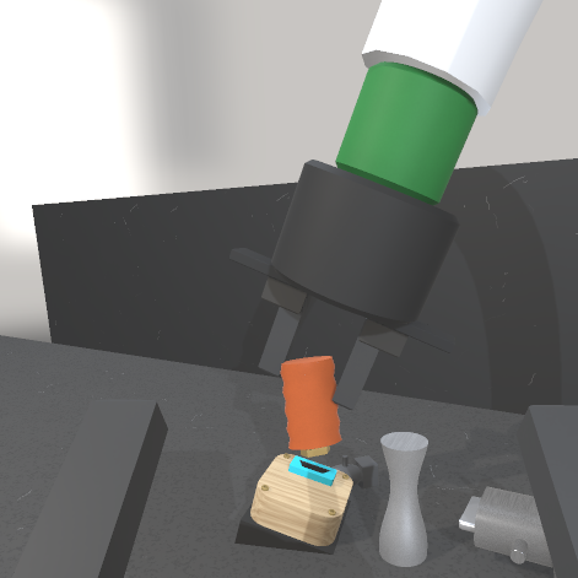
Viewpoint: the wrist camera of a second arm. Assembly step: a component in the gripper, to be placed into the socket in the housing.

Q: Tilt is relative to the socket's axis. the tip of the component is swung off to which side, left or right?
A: right

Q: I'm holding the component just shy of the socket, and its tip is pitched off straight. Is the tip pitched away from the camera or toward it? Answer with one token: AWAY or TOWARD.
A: TOWARD

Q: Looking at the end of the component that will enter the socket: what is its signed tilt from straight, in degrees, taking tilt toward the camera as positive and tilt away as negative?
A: 5°

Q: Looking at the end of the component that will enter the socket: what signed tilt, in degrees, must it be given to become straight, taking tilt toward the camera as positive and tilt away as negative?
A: -5°

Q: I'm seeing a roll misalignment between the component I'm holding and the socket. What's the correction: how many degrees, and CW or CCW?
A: 27° CW

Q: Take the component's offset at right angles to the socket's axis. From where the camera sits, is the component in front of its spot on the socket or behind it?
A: in front
